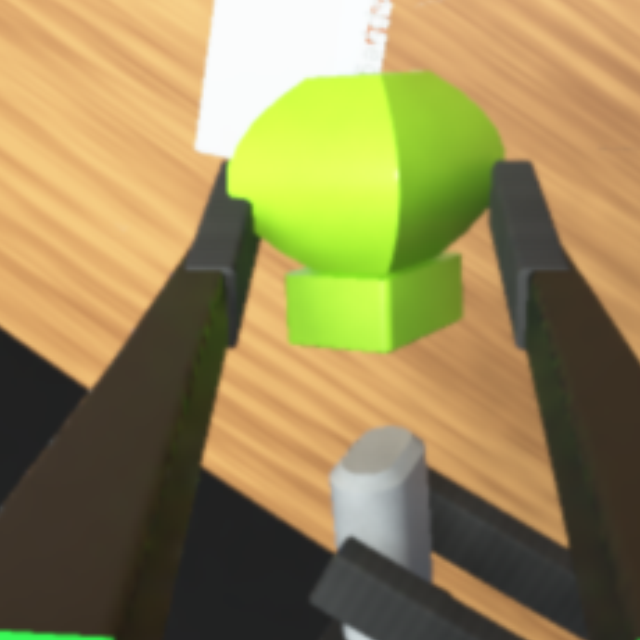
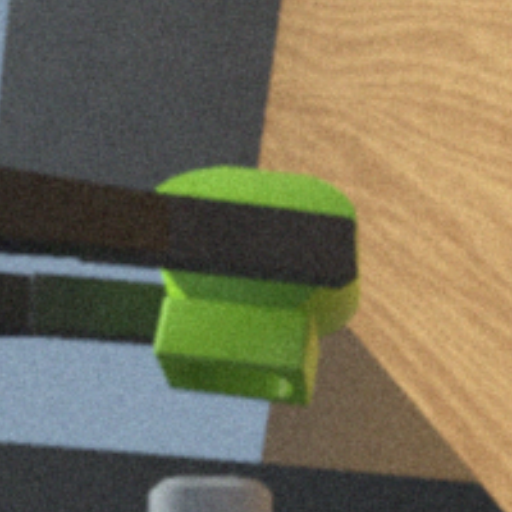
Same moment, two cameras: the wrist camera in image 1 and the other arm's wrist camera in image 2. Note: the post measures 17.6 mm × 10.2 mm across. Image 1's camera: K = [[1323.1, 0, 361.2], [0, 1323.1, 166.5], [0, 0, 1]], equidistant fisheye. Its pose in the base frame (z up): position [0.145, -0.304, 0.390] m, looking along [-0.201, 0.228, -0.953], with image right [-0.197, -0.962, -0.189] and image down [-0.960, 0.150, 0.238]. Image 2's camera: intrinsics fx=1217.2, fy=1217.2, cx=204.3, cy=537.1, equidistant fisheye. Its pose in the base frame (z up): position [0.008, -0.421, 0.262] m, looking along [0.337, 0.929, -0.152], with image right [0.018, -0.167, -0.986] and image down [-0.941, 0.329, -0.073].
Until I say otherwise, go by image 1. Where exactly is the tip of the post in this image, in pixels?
(377, 449)

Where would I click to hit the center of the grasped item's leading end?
(378, 331)

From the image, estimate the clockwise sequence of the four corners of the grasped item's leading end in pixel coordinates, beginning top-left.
(284, 344), (369, 311), (466, 318), (389, 354)

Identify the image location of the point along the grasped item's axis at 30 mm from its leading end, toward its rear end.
(370, 99)

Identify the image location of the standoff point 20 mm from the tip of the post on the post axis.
(367, 309)

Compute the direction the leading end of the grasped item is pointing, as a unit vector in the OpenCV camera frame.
[0.04, 1.00, 0.09]

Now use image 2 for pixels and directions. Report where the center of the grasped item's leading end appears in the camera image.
(233, 380)

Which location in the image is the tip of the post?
(210, 483)

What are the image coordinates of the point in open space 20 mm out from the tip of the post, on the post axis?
(212, 353)

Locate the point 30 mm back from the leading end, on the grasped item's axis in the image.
(267, 205)

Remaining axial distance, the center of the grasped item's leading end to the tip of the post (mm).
15.7 mm

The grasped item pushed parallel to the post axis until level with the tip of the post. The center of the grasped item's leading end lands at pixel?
(232, 483)

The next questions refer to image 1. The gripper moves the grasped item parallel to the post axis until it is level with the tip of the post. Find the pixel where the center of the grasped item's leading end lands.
(386, 439)

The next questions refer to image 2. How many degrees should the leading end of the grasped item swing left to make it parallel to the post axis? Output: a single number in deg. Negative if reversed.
-10

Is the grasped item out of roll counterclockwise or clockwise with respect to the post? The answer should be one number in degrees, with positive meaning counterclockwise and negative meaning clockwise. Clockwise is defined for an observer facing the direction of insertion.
-8

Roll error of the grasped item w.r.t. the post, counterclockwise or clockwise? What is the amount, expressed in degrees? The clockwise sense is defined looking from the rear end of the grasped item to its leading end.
Clockwise, 8°

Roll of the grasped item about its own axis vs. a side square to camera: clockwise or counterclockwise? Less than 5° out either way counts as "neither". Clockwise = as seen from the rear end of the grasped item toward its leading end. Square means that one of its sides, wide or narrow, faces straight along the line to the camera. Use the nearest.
Clockwise

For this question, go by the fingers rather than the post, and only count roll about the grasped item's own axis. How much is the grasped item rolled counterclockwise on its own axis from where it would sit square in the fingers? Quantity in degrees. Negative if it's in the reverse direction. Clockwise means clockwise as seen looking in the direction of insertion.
-28

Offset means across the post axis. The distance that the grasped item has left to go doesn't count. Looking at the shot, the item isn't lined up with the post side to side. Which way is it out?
Right

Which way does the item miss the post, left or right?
right

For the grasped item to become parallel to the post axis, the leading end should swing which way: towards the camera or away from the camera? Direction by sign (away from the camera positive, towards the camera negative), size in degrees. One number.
+2

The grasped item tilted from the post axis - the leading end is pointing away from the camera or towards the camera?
Towards

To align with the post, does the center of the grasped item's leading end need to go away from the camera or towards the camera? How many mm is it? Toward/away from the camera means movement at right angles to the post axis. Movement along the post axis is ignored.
Away, 0.1 mm
